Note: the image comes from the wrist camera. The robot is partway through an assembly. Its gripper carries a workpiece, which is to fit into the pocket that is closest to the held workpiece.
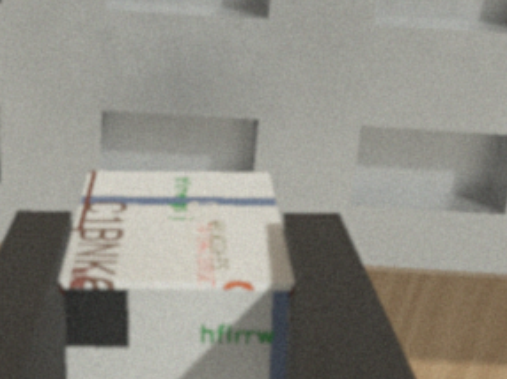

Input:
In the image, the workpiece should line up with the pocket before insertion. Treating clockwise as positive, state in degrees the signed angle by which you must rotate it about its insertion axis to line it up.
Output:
+3°
